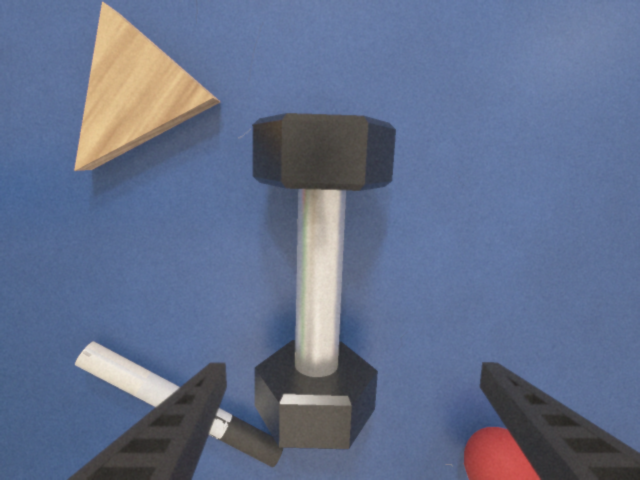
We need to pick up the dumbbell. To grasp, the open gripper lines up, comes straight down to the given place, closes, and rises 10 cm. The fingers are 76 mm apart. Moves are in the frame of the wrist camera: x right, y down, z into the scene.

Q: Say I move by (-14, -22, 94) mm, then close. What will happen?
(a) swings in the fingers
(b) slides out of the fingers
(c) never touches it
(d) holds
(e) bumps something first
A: d

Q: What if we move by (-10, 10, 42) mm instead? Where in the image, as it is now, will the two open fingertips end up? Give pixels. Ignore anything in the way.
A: (228, 361) and (412, 361)

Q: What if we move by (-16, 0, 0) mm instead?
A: (172, 373) and (426, 373)

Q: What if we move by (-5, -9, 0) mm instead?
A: (208, 345) and (463, 345)

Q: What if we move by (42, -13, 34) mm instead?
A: (357, 309) and (551, 309)
